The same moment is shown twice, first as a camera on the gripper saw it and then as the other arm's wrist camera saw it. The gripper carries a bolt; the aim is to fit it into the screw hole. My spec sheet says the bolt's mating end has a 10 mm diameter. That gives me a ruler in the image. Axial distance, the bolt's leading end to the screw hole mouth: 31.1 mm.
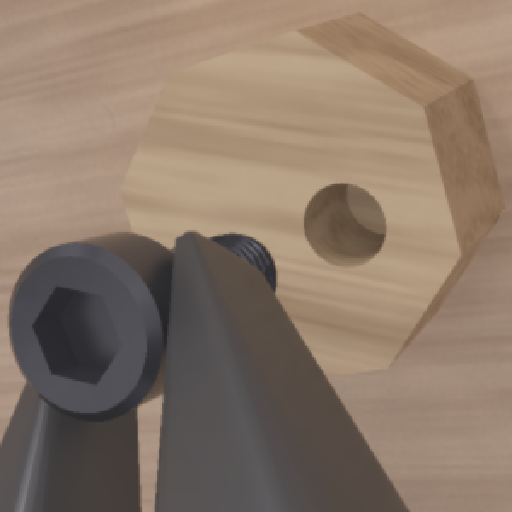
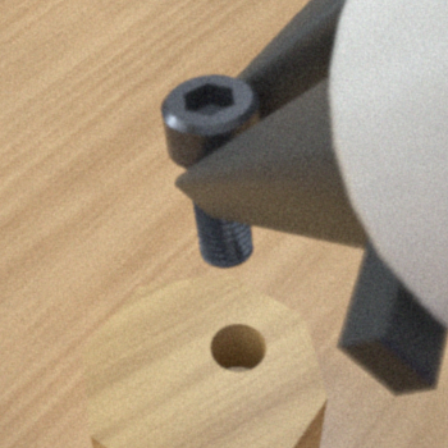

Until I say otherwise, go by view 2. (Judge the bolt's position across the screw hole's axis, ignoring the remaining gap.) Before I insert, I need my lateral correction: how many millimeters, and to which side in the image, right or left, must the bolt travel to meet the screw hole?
2 mm, right
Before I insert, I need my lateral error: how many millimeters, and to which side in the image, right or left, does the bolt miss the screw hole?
2 mm, left
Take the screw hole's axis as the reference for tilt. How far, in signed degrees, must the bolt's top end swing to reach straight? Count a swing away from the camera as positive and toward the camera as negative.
-7°
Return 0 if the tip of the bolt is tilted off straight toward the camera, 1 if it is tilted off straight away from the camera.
0
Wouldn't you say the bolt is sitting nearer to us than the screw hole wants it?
No
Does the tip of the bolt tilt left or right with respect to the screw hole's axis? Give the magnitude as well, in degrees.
Right, 5 degrees
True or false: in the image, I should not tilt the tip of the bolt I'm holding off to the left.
False
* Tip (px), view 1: (238, 276)
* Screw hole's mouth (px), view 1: (344, 225)
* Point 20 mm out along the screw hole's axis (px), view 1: (286, 268)
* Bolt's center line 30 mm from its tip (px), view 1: (97, 327)
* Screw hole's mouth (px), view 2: (238, 347)
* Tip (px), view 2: (226, 250)
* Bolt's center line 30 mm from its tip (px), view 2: (211, 117)
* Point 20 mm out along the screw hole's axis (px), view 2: (239, 290)
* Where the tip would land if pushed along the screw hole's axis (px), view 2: (227, 343)
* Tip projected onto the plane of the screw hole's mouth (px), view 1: (335, 209)
